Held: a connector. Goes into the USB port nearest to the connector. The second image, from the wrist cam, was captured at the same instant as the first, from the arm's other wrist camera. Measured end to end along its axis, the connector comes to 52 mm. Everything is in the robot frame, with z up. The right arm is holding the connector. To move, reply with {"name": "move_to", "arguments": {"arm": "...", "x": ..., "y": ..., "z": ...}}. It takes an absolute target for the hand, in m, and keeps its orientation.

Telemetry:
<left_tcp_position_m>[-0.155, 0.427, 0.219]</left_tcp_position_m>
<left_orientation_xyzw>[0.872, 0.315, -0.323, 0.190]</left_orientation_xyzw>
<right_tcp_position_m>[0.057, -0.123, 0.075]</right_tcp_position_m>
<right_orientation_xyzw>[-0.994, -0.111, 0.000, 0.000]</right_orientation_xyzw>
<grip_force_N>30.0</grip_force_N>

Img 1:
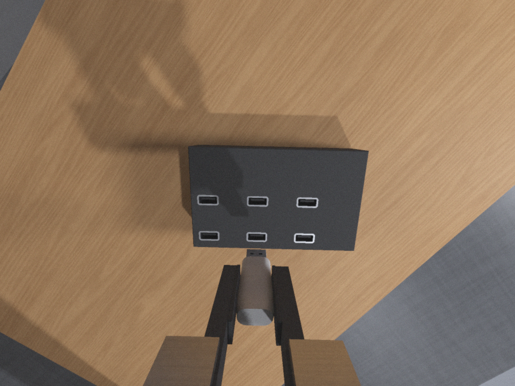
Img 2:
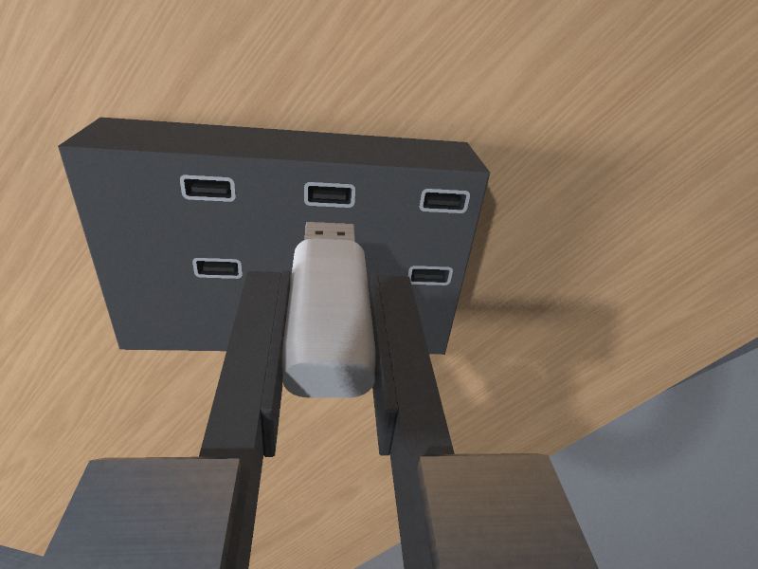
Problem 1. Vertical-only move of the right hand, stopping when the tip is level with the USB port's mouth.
{"name": "move_to", "arguments": {"arm": "right", "x": 0.057, "y": -0.123, "z": 0.053}}
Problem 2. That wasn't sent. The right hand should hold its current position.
{"name": "move_to", "arguments": {"arm": "right", "x": 0.057, "y": -0.123, "z": 0.075}}
